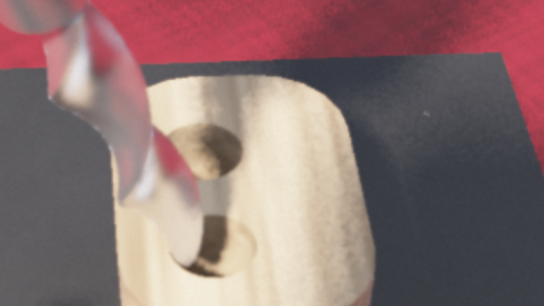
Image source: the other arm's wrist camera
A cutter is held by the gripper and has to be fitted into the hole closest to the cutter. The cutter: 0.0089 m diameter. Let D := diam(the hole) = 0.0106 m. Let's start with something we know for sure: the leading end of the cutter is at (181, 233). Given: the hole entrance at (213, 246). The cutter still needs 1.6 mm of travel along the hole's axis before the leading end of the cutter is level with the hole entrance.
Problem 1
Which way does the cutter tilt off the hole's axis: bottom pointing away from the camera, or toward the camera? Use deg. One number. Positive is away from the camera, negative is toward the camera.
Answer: 20

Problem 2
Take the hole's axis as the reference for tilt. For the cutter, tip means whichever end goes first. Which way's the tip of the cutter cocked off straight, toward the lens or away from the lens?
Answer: Away

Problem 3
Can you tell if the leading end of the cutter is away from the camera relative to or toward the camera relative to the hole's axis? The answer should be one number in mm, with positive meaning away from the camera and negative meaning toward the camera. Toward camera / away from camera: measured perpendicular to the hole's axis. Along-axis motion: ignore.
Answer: 1

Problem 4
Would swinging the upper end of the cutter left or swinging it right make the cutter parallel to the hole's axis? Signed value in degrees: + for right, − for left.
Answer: 13
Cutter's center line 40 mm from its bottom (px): (75, 48)
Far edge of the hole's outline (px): (212, 214)
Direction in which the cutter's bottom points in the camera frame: [0.14, 0.29, 0.95]
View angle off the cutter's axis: 28 deg
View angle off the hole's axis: 44 deg
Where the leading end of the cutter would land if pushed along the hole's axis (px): (181, 242)
